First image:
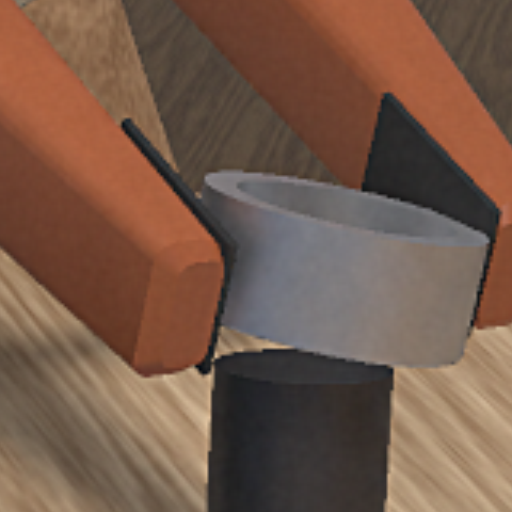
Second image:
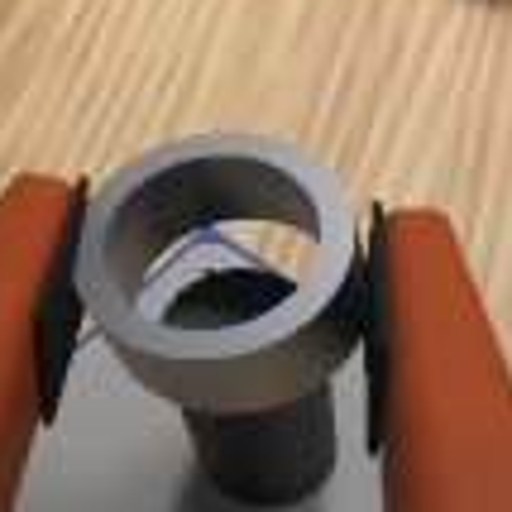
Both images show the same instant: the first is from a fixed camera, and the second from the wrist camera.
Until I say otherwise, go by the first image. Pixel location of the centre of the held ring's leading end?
[320, 328]
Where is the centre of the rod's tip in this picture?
[303, 366]
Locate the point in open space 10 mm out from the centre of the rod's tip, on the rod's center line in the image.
[309, 267]
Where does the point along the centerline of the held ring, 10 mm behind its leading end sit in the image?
[342, 231]
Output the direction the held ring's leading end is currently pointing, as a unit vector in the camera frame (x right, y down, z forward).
[-0.24, 0.96, 0.14]
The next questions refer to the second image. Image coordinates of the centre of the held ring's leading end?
[238, 300]
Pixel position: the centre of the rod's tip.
[241, 337]
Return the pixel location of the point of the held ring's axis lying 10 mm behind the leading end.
[215, 251]
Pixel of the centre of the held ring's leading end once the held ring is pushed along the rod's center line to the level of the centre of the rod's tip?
[241, 317]
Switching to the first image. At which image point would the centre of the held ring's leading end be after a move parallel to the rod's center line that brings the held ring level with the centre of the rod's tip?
[318, 371]
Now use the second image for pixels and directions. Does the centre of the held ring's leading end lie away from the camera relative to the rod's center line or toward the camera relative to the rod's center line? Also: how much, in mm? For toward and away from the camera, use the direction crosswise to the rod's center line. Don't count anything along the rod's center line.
Away, 3 mm
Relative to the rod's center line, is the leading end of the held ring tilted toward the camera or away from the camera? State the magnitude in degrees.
Toward, 6°
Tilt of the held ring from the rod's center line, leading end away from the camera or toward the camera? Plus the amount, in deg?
Toward, 6°
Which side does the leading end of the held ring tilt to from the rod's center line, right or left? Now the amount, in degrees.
Right, 7°
